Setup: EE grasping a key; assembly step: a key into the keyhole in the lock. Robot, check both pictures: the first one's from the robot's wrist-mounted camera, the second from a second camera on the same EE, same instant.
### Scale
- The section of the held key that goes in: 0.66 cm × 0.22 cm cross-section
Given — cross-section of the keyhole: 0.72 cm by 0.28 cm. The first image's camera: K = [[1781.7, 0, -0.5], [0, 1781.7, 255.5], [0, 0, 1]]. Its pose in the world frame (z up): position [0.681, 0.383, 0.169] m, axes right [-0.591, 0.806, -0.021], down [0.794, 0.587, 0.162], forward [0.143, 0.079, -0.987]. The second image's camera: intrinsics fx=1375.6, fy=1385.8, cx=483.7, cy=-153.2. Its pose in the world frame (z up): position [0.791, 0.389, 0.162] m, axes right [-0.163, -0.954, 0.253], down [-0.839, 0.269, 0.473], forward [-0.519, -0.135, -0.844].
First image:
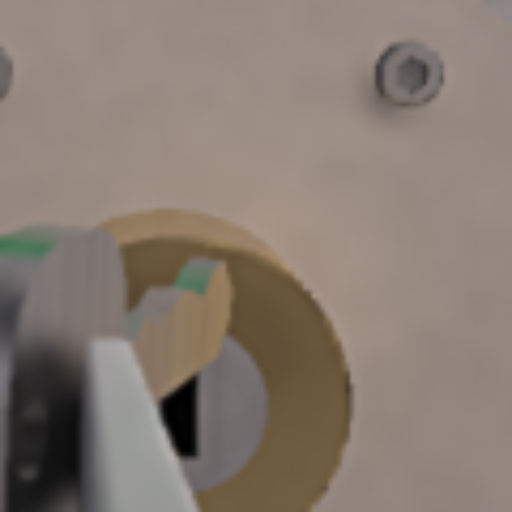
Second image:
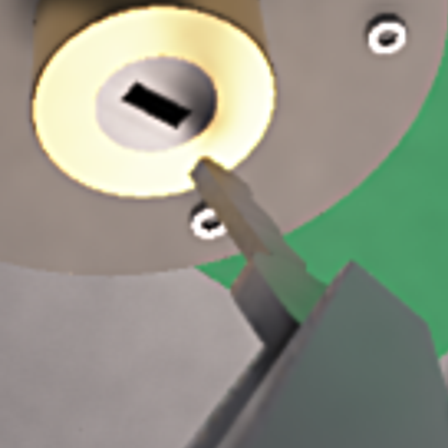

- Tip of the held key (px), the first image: (216, 299)
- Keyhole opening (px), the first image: (178, 408)
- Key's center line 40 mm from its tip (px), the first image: (11, 429)
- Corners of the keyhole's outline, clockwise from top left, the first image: (159, 358), (199, 358), (197, 457), (158, 457)
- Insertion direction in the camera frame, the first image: [0.02, -0.16, 0.99]
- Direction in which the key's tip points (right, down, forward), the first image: [0.36, -0.13, 0.92]
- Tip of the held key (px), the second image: (208, 167)
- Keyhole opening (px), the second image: (156, 105)
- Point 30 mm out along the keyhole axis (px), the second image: (174, 329)
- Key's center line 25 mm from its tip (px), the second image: (293, 281)
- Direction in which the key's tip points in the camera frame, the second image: [-0.48, -0.21, 0.85]
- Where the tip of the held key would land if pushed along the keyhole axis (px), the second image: (206, 153)
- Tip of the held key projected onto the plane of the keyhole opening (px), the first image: (212, 293)
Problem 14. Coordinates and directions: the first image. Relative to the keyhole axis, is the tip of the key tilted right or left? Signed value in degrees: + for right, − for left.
+19.9
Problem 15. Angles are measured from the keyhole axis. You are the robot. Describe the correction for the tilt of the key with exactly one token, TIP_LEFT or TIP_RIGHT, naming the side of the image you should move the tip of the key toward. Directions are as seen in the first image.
TIP_LEFT
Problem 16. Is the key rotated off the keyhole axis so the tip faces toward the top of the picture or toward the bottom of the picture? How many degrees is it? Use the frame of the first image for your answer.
Down, 0.9°
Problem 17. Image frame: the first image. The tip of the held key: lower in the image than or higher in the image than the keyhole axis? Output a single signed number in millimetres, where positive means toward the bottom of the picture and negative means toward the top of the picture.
-8.3
